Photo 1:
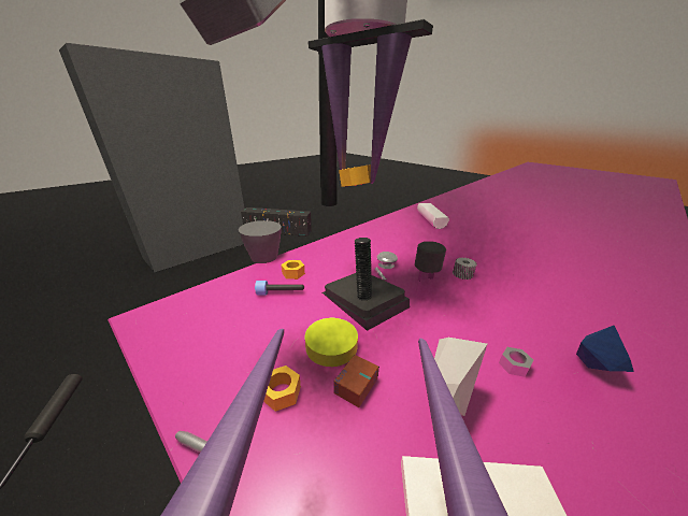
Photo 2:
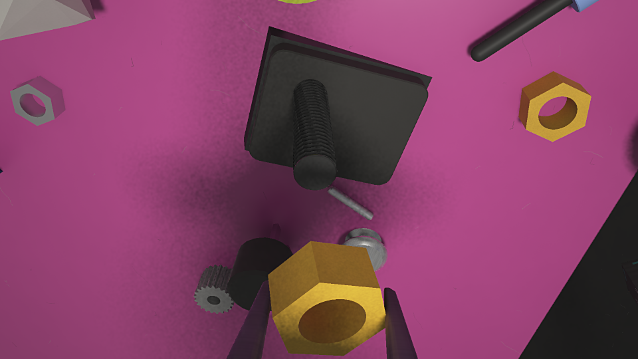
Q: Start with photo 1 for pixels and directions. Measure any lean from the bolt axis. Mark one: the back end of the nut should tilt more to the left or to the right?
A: right
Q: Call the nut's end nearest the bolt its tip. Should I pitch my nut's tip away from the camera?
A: Yes.
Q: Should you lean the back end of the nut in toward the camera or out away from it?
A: toward
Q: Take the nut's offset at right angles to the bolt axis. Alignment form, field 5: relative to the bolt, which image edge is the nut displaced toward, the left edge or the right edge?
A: Left edge
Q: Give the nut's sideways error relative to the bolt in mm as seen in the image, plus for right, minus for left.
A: -2.1 mm
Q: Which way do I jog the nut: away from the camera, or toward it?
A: away
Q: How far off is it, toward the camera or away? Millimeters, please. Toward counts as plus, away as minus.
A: +2.9 mm
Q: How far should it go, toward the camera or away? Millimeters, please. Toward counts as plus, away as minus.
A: -2.9 mm
